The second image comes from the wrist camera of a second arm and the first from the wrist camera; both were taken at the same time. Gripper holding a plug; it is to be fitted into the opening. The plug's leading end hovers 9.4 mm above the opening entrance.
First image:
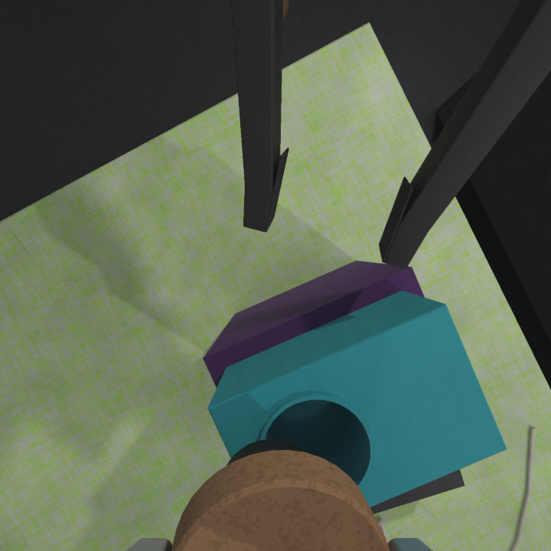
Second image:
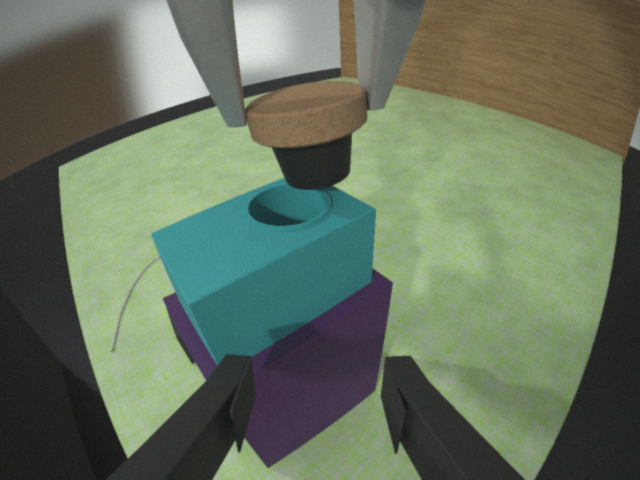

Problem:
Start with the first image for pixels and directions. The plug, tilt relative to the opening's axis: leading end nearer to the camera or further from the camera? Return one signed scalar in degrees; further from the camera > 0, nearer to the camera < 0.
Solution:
-1
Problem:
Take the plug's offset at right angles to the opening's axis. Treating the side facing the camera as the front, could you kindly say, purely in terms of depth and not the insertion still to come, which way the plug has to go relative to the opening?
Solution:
Toward the front
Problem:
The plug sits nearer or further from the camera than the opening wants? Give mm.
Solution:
Further, 4.0 mm.
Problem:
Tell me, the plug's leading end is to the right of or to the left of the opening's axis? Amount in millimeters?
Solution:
Left, 15.4 mm
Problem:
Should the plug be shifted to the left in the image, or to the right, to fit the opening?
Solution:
It should be shifted to the right.
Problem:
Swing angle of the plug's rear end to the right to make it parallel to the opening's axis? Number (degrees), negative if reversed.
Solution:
-6
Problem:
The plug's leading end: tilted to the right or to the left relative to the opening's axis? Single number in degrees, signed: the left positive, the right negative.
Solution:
6
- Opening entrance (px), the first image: (316, 452)
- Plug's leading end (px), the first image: (268, 486)
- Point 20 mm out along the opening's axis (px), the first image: (324, 492)
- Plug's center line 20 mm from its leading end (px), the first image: (275, 537)
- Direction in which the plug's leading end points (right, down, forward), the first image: [-0.11, -0.06, 0.99]
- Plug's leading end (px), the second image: (317, 173)
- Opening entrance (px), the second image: (287, 203)
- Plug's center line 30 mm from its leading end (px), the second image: (305, 107)
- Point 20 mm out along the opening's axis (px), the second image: (282, 160)
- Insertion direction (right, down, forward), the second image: [0.05, 0.80, 0.60]
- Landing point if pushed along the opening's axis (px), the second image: (318, 191)
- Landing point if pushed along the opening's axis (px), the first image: (269, 467)
